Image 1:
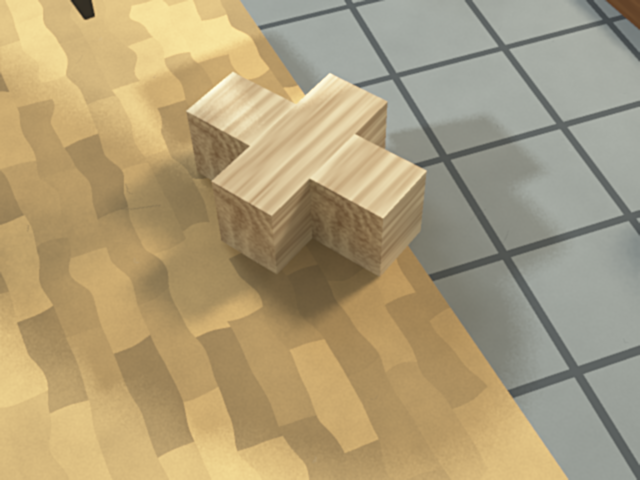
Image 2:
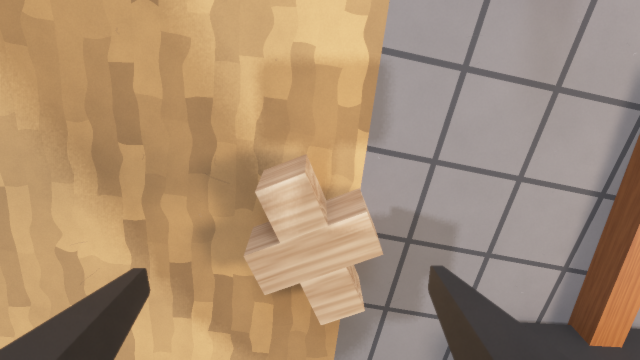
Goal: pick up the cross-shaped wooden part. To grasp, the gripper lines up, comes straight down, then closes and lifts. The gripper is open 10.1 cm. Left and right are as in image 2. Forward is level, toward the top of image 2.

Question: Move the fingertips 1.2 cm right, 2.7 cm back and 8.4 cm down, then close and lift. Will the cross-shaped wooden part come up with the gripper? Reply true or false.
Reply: true

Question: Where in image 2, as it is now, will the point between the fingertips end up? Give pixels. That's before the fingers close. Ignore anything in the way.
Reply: [320, 233]

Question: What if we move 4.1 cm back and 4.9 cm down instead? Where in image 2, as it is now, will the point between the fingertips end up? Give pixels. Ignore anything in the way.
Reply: [297, 288]

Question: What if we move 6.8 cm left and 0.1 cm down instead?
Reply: [101, 278]

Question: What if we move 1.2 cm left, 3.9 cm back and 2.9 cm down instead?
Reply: [270, 311]

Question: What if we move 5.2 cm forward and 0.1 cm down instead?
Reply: [284, 136]

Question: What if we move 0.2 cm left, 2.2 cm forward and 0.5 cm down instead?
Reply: [283, 217]

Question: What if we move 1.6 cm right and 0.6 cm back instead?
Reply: [333, 291]

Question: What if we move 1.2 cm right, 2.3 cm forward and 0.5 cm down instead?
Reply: [323, 215]

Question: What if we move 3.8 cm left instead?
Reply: [183, 278]
